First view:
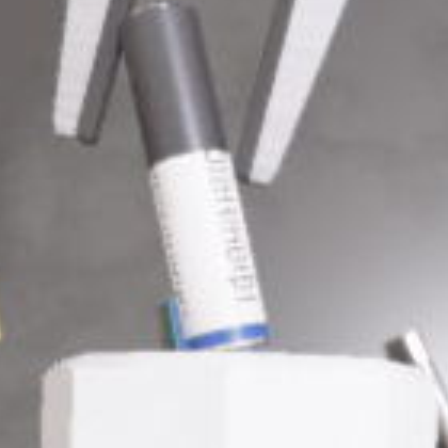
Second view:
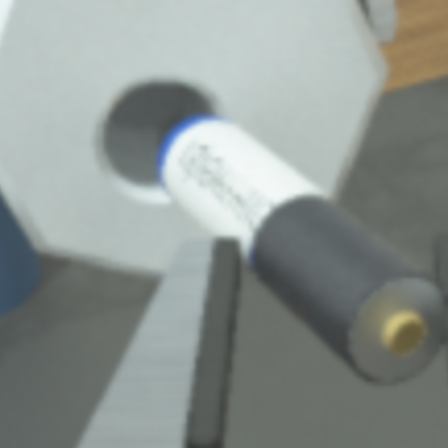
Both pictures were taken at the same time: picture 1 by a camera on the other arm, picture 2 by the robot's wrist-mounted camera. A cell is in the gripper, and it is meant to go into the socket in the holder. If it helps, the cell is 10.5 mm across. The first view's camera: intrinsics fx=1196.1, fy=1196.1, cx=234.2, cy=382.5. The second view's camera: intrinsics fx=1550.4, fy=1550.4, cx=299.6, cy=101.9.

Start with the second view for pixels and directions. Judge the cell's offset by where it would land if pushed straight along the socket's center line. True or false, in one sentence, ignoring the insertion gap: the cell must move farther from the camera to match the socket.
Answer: False, it must not move farther from the camera.
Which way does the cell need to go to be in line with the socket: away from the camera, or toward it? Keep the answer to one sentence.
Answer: It needs to go toward the camera.
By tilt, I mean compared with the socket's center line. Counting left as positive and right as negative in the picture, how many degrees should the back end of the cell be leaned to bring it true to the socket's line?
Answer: 13.2°
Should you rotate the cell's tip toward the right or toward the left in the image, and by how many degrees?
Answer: Toward the right, 13.2°
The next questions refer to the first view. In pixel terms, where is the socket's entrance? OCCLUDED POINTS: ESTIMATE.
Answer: (257, 368)
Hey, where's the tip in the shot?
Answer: (229, 350)
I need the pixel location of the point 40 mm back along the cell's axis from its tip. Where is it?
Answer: (163, 48)
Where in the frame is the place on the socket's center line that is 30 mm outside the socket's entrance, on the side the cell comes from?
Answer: (263, 131)
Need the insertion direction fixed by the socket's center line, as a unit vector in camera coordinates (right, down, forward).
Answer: [-0.02, 1.00, -0.05]
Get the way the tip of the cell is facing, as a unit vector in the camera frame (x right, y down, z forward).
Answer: [0.21, 0.98, -0.05]
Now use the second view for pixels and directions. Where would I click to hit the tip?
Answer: (200, 159)
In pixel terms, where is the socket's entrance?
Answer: (163, 139)
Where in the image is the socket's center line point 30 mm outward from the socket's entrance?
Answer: (207, 257)
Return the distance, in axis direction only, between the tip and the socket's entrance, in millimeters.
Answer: 2 mm
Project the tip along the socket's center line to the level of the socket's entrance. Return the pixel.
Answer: (197, 152)
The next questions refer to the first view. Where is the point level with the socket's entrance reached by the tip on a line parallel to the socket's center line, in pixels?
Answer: (229, 368)
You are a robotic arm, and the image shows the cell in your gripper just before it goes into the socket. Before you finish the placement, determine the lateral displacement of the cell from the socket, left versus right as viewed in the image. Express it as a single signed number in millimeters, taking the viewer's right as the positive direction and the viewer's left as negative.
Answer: -4 mm
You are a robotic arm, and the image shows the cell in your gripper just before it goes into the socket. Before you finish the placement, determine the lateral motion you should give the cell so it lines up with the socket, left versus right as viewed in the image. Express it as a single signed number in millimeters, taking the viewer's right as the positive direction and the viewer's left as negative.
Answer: +4 mm
